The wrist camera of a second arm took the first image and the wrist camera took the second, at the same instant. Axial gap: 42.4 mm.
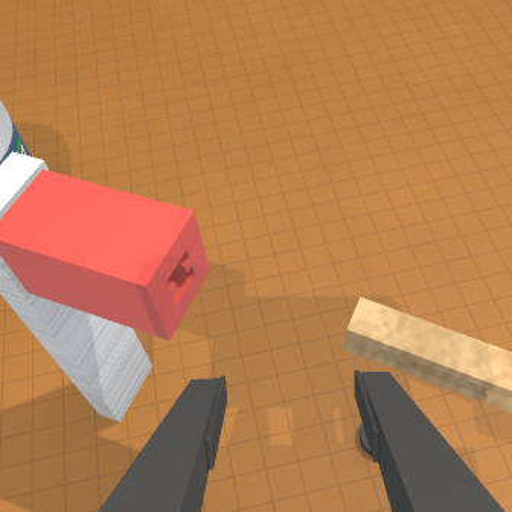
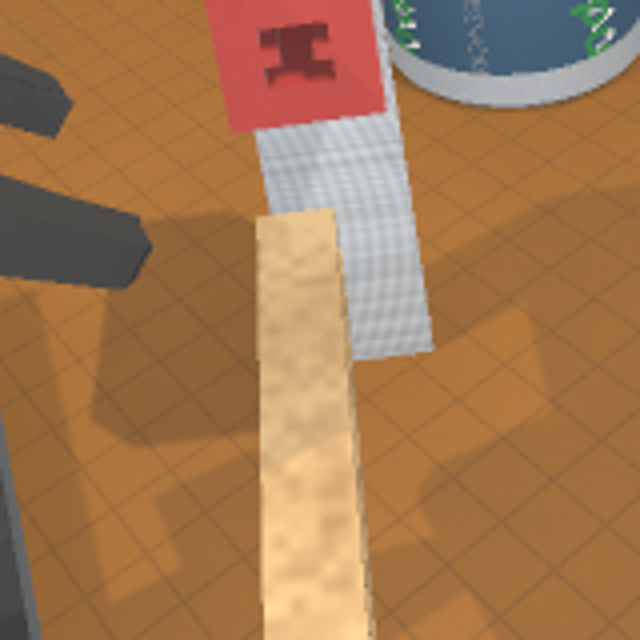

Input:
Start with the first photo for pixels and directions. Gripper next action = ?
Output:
Swing the gripped H-shaped piece's back end 3° up in the image and 5° towards the camera, pivoting on its tip. Move the gripped H-shaped piece 1.4 mm down in the image and 2.7 mm away from the camera. Then slide it straight in.
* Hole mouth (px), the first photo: (181, 277)
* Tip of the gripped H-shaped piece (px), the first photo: (350, 323)
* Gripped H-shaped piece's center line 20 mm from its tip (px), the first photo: (438, 355)
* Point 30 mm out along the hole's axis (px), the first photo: (298, 313)
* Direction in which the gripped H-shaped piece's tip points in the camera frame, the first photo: [-0.93, -0.35, 0.14]
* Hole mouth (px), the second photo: (296, 56)
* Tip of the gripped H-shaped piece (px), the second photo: (300, 240)
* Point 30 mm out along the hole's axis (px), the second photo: (302, 192)
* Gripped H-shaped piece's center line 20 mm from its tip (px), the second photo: (308, 391)
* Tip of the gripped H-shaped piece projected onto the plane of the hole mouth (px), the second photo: (292, 37)
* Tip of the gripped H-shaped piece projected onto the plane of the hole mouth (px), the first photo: (178, 270)
